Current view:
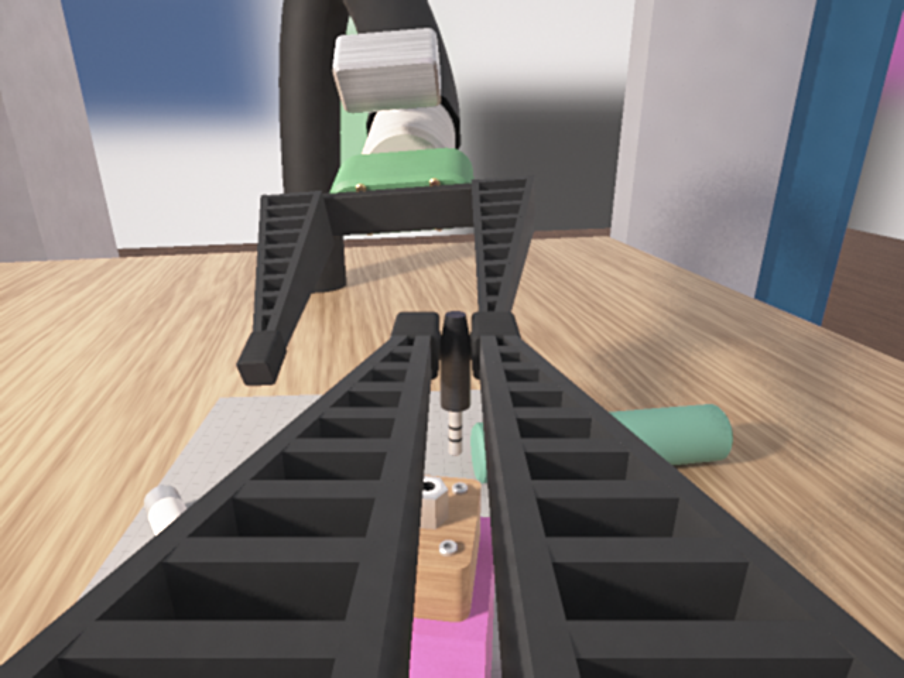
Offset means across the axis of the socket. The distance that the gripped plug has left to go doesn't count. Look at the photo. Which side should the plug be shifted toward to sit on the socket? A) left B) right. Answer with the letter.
A

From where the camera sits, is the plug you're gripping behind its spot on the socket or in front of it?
Behind

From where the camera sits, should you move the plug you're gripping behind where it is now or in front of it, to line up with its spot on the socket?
In front
